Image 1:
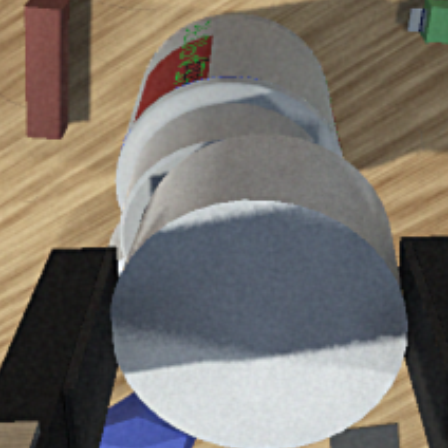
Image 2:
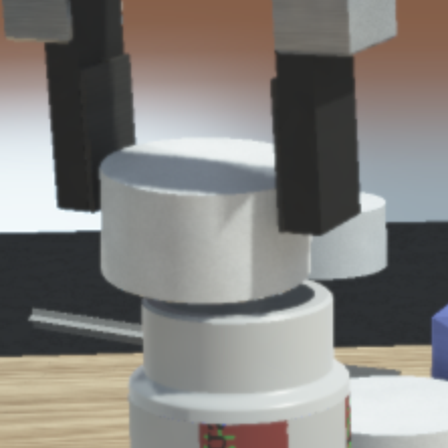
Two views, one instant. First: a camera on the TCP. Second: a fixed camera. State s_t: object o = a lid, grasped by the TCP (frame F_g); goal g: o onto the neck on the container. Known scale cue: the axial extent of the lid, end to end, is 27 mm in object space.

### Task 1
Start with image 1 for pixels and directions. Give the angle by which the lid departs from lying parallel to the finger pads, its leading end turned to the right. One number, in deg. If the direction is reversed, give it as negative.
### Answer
4

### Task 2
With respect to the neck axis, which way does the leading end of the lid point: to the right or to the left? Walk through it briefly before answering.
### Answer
Leading end at [266, 248]
20 mm back along its center line: [260, 307]
If it were straight, that would be at [268, 312]
The difference has a component of 7.7 px to the left
At about 5.31 px/mm, that's 7.7 / 5.31 = 1.5 mm
Its tail end leans asin(1.5 / 20) = 4° that way, so its leading end points to the right
Answer: Right

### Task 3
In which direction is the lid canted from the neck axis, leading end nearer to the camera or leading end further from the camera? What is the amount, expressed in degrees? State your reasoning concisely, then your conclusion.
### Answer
Leading end at [266, 248]
20 mm back along its center line: [260, 307]
If it were straight, that would be at [268, 312]
The difference has a component of 5.5 px nearer to the camera
At about 4.27 px/mm, that's 5.5 / 4.27 = 1.3 mm
Its tail end leans asin(1.3 / 20) = 4° that way, so its leading end points further from the camera
Answer: Further, 4°

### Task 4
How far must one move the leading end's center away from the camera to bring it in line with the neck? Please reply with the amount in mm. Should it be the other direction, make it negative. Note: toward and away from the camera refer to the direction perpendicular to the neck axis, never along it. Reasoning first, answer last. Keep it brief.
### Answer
Image 1: leading end at [266, 248], neck at [229, 238]
Image 2: leading end at [206, 268], neck at [237, 294]
Let g be the gap along the axis, d the offset away from image 1's camera, and s the offset to the right in image 1
s ≈ 7.8 mm
In image 1 it looks 1.8 mm out along the axis: 0.58 g + 0.81 d - 0.03 s = 1.8
In image 2 it looks 6.9 mm out along the axis: 0.97 g + 0.21 d + 0.13 s = 6.9
Solving: g = 6.5 mm, d = -2.2 mm
Answer: 2.2
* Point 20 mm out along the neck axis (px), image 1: [227, 299]
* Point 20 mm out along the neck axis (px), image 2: [235, 217]
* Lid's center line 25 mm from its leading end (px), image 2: [206, 173]
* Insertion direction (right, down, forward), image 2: [0.02, 0.99, 0.10]
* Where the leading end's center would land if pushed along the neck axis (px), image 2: [206, 293]
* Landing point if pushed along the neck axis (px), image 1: [265, 230]

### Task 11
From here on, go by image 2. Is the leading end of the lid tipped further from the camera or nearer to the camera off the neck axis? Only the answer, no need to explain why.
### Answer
Further

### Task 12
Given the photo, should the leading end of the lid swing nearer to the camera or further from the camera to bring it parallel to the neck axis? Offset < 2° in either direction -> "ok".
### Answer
Nearer
